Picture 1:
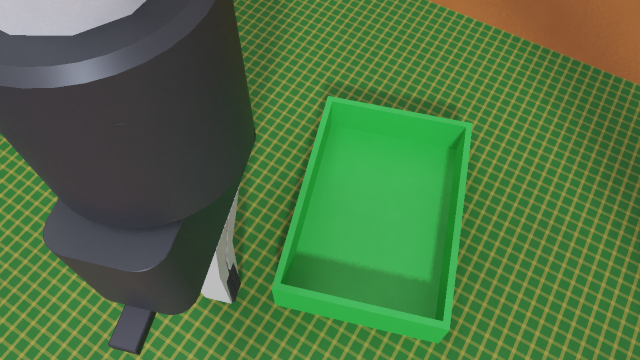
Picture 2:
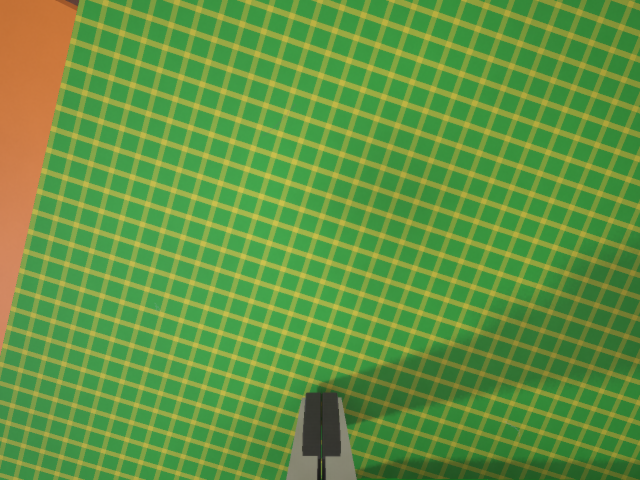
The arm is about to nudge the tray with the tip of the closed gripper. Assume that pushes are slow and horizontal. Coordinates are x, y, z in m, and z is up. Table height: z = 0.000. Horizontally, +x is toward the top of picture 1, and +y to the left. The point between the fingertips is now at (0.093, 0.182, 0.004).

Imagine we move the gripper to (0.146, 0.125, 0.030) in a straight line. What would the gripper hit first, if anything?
The tray
